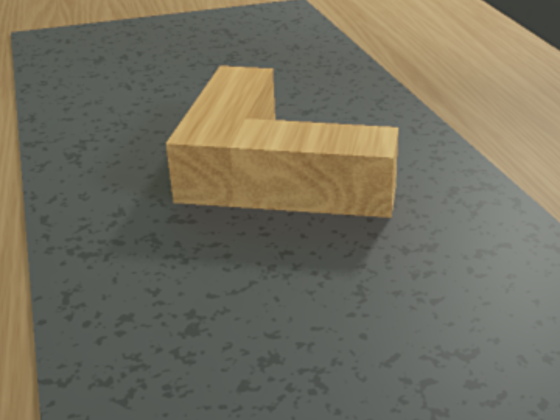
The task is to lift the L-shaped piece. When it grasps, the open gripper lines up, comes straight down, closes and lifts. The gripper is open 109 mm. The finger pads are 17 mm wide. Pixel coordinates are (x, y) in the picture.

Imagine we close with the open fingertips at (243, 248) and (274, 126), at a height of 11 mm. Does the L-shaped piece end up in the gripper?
No
